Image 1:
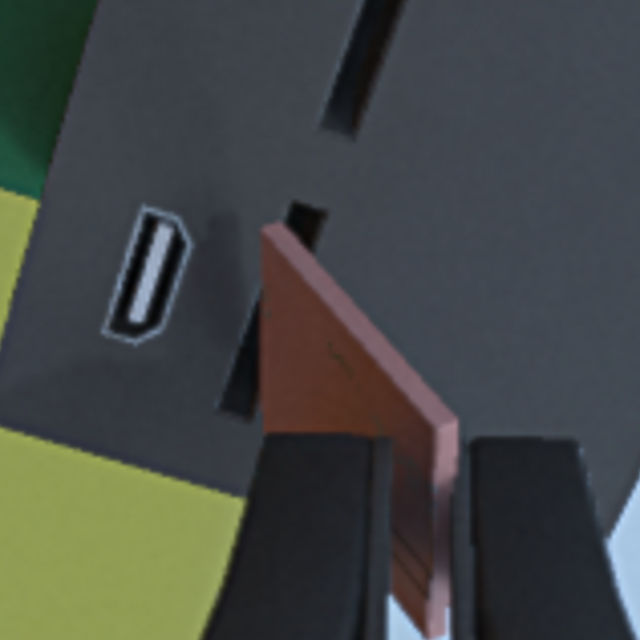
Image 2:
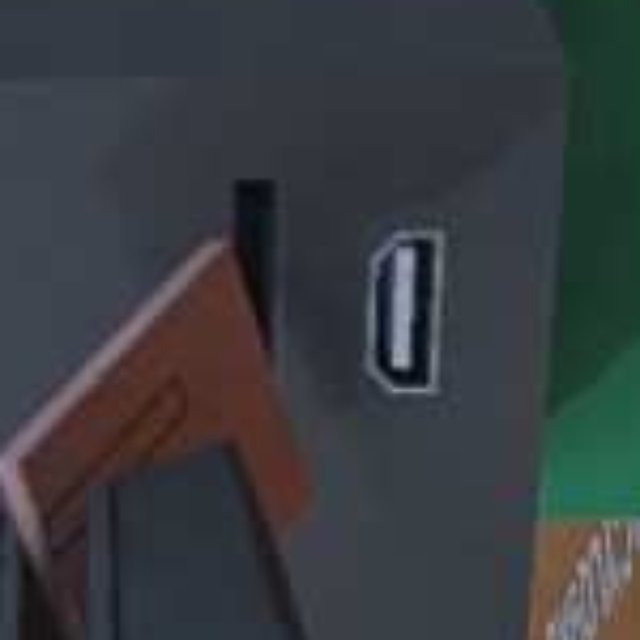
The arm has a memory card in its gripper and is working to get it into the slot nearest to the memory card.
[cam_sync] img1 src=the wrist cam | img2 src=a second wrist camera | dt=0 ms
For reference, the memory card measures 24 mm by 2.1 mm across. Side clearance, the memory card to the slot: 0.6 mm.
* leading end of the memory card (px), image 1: (270, 327)
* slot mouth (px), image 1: (269, 314)
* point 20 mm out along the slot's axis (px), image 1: (253, 434)
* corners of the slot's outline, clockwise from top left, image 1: (291, 203), (324, 212), (248, 420), (217, 411)
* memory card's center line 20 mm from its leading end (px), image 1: (373, 452)
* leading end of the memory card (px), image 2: (262, 369)
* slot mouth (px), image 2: (256, 317)
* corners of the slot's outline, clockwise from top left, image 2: (238, 182), (278, 181), (274, 444), (236, 445)
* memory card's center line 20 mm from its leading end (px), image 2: (141, 509)
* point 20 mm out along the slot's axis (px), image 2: (275, 451)
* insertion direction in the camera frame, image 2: [0.00, -0.44, 0.90]
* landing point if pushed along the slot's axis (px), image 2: (257, 336)
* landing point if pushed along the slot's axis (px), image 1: (274, 299)
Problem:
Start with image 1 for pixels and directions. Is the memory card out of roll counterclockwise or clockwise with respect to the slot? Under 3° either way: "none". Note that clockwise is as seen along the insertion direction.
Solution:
counterclockwise
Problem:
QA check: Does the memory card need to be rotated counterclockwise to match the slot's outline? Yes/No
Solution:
No
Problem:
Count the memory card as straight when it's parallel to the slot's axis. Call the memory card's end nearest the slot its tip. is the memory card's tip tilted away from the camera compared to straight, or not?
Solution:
no
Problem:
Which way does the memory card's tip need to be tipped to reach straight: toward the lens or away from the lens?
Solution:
Away from the lens, by 2°.
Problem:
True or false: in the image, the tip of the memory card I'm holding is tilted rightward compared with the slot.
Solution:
False
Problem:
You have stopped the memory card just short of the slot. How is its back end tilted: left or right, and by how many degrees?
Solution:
Right, 31°
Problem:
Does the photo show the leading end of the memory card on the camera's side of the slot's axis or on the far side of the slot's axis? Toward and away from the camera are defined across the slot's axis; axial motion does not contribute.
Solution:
camera's side
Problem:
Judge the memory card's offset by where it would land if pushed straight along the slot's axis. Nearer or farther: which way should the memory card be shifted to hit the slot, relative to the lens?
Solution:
Farther
